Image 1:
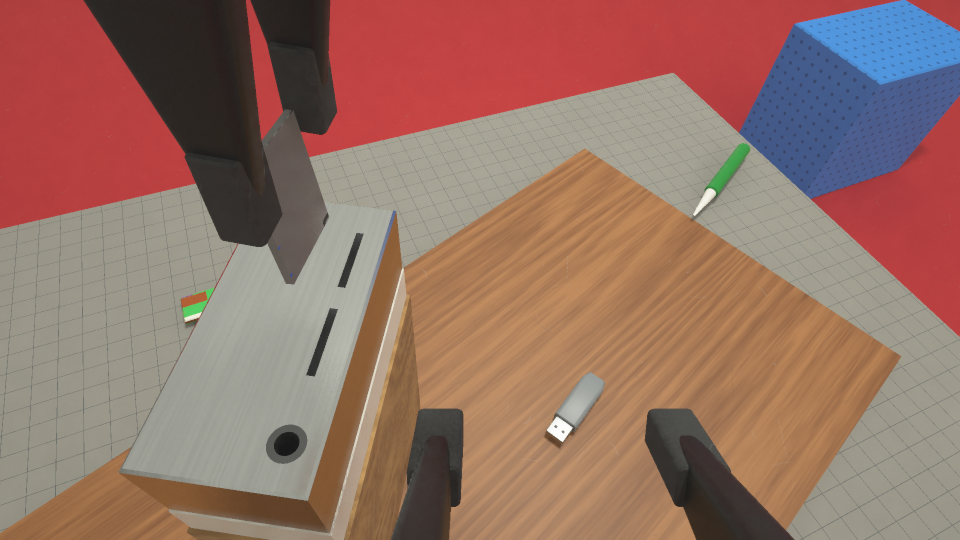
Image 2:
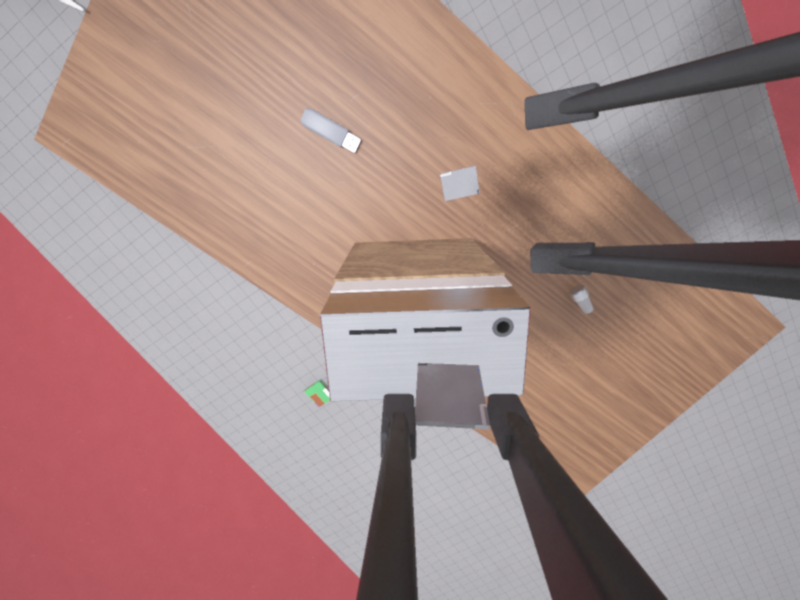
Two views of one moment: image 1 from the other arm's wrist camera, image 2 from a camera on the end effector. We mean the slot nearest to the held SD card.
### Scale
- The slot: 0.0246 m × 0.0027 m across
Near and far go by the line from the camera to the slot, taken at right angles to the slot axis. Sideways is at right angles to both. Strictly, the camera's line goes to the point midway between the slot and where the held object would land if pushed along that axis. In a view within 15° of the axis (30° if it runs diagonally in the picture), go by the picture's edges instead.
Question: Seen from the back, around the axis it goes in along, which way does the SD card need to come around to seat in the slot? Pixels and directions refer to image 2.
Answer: Counterclockwise
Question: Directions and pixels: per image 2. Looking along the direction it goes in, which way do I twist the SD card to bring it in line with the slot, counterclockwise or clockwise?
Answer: Twist it 2° counterclockwise.
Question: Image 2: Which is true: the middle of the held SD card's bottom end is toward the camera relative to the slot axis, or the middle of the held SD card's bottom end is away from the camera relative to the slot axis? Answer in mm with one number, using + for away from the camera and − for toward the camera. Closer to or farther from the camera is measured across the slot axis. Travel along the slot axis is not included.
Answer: -4.5
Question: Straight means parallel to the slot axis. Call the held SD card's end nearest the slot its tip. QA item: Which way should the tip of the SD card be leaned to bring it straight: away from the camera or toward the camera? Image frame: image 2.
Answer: The tip should be leaned 6° away from the camera.
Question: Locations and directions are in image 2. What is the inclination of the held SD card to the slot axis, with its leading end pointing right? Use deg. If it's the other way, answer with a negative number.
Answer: 6
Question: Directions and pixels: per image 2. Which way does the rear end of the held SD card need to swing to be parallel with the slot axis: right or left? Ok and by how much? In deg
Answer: right, 6 degrees
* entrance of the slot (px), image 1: [322, 340]
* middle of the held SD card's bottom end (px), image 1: [309, 249]
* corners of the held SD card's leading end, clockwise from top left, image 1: [322, 217], [329, 217], [294, 285], [286, 284]
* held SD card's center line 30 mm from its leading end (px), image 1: [269, 147]
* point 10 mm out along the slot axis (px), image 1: [316, 323]
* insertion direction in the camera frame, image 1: [-0.05, 0.61, 0.79]
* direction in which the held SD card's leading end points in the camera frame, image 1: [0.06, 0.69, 0.72]
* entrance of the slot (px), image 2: [437, 329]
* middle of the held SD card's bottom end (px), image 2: [448, 365]
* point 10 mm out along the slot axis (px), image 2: [439, 337]
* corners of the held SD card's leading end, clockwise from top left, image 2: [417, 362], [479, 364], [478, 369], [417, 366]
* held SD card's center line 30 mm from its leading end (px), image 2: [451, 421]
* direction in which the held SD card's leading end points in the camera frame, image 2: [0.08, -0.44, 0.89]
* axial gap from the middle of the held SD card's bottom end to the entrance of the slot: 45.3 mm
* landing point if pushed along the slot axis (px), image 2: [437, 321]
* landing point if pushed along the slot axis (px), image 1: [337, 342]
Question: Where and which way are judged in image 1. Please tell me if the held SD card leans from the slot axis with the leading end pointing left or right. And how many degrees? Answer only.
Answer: right, 3 degrees
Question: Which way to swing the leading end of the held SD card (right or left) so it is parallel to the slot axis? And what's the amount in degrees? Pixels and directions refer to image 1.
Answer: left, 3 degrees
